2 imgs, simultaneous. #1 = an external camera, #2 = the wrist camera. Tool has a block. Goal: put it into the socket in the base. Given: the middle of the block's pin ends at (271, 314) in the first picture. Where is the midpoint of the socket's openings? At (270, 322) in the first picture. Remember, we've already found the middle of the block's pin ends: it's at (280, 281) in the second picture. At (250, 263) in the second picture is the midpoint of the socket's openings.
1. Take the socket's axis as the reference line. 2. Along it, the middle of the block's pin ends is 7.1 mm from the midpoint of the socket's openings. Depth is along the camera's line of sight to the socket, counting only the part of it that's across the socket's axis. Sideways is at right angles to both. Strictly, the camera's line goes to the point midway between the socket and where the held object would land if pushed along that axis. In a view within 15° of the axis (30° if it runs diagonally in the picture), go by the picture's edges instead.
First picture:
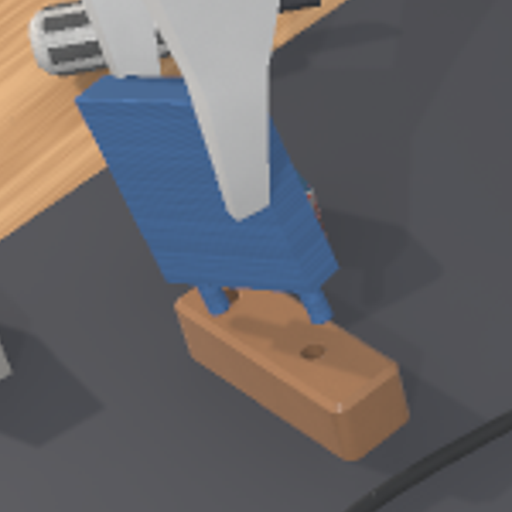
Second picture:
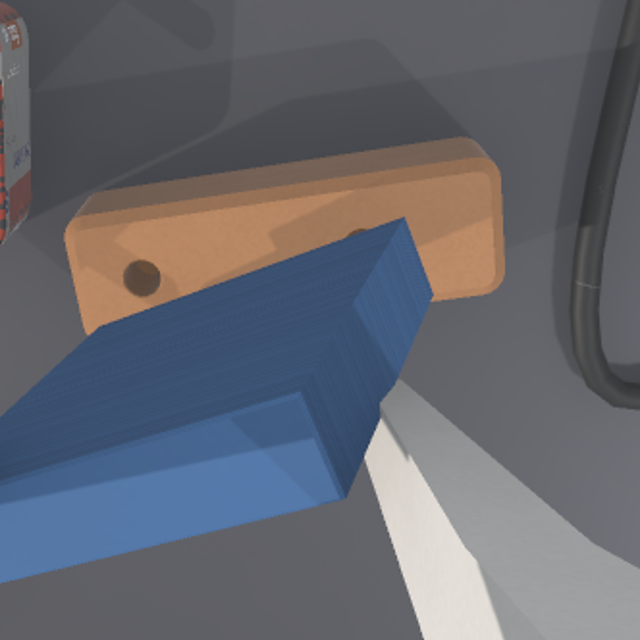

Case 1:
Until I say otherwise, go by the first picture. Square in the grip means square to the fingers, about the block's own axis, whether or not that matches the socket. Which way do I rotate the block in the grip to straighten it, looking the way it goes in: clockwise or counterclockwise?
clockwise
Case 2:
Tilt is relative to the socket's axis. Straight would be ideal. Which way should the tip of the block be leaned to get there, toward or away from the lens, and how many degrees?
Away from the lens, 12°
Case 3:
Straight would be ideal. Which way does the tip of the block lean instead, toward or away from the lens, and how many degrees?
Toward the lens, 12°
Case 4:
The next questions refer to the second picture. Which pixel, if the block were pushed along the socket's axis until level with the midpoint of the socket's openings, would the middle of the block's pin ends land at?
(281, 269)
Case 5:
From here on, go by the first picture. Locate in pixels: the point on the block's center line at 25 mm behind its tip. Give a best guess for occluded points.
(235, 239)
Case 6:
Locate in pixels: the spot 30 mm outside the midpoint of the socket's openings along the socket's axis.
(245, 241)
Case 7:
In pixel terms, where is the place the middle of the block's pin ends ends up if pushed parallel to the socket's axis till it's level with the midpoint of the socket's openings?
(276, 333)
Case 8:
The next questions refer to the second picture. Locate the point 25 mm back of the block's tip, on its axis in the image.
(233, 340)
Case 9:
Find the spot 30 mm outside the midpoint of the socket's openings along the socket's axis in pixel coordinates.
(242, 322)
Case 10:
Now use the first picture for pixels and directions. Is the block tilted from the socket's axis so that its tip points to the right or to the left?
right
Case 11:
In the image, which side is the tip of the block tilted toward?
Right
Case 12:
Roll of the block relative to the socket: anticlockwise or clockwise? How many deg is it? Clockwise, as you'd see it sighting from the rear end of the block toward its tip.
15° anticlockwise
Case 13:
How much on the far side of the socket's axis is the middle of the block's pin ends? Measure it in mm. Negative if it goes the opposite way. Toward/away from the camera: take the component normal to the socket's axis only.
-4.9
